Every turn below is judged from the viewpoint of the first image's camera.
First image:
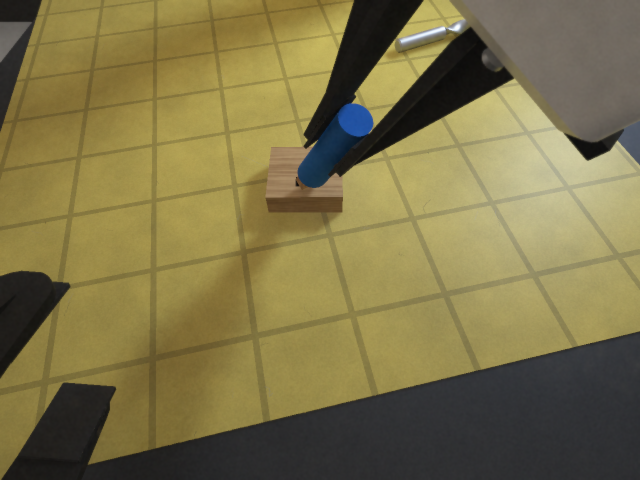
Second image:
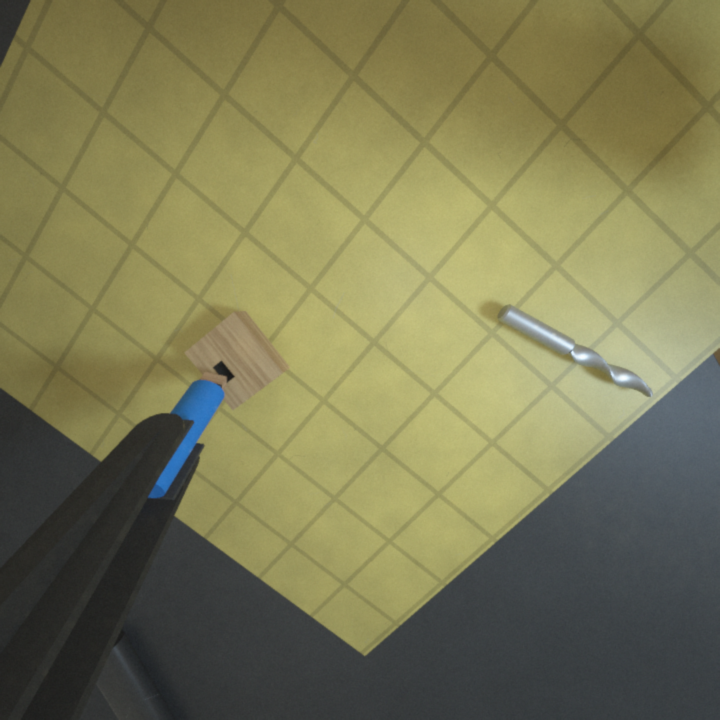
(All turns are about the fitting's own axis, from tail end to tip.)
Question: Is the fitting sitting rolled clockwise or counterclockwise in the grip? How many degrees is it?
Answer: 12 degrees clockwise
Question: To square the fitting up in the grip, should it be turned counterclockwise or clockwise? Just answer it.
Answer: counterclockwise
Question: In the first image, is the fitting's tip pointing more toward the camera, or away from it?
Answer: away
